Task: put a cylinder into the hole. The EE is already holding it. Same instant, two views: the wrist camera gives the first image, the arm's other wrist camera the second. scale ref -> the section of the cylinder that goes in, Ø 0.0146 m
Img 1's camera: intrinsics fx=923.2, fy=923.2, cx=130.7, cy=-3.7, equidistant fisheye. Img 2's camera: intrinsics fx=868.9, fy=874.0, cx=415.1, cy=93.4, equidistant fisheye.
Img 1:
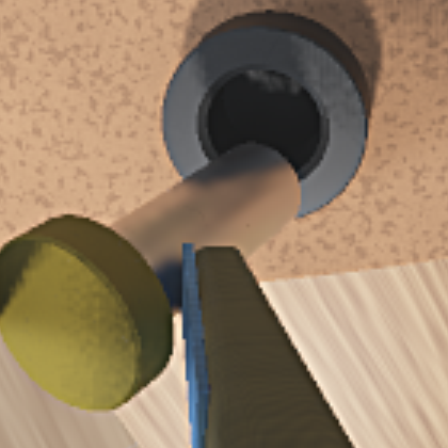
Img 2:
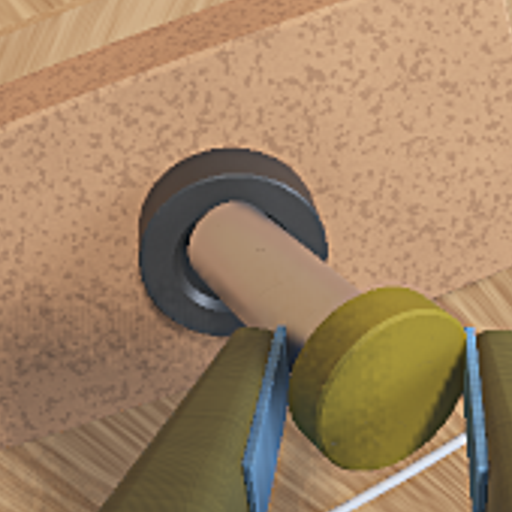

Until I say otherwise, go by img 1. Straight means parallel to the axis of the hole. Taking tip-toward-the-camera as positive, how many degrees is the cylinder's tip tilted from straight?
8 degrees

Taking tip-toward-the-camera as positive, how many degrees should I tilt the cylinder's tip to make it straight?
-8 degrees
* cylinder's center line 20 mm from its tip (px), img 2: (284, 294)
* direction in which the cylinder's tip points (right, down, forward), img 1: [0.60, -0.20, 0.77]

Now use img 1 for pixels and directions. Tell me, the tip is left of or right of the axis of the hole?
right

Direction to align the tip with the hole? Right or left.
left
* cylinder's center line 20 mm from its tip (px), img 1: (193, 234)
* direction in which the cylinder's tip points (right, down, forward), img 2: [-0.60, -0.27, 0.75]
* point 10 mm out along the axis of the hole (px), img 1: (251, 152)
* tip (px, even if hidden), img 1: (265, 182)
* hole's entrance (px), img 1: (262, 128)
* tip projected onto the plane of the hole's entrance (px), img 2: (222, 225)

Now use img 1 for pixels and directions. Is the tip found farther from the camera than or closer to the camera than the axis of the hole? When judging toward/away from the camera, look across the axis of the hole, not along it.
farther

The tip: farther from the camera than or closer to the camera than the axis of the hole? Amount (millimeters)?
6.5 mm farther
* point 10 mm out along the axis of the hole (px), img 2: (241, 293)
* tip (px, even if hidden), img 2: (224, 238)
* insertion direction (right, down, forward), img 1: [0.29, -0.21, 0.93]
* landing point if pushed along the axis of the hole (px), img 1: (269, 172)

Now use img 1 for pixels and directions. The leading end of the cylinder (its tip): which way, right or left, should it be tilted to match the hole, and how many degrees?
Left, 19°
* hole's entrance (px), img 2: (234, 261)
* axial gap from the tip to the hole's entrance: 4.2 mm
